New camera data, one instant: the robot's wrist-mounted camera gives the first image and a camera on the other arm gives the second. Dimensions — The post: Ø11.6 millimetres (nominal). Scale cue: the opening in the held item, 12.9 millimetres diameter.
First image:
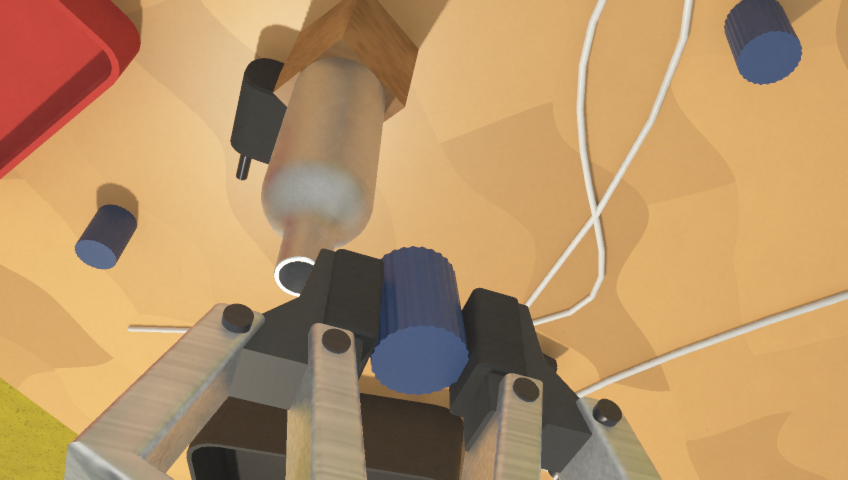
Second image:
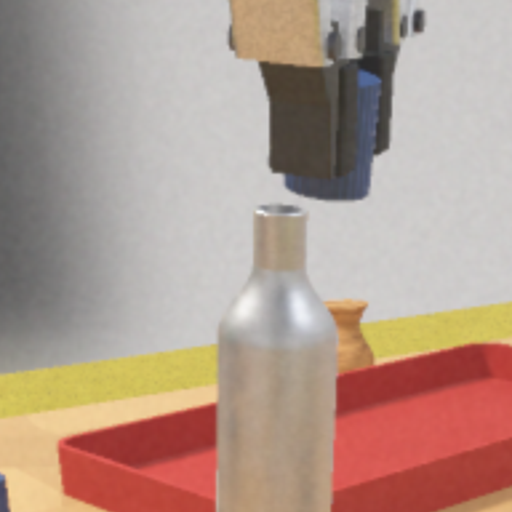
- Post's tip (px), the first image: (300, 277)
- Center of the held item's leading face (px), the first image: (412, 280)
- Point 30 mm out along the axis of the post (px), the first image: (276, 389)
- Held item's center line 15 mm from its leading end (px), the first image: (417, 334)
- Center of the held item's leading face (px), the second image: (326, 188)
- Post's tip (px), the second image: (280, 209)
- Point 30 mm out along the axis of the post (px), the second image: (284, 61)
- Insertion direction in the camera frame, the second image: [-0.07, 0.89, 0.45]
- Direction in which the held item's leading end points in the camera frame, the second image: [-0.12, 0.85, 0.52]
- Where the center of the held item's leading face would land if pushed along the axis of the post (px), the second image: (325, 236)
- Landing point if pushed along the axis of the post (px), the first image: (413, 249)

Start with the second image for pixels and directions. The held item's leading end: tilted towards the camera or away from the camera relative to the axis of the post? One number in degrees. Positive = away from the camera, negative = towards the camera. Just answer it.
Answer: 5

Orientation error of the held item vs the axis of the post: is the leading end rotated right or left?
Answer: Left

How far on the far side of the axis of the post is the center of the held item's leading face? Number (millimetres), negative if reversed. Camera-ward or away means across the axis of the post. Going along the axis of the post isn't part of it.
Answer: -24

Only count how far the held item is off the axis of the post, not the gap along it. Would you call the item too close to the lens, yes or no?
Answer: Yes

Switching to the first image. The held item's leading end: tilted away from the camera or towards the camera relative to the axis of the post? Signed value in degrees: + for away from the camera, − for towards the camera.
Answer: 3

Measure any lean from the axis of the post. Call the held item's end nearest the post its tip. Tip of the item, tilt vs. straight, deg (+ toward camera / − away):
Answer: -3°

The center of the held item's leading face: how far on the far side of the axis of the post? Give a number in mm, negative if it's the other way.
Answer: -12
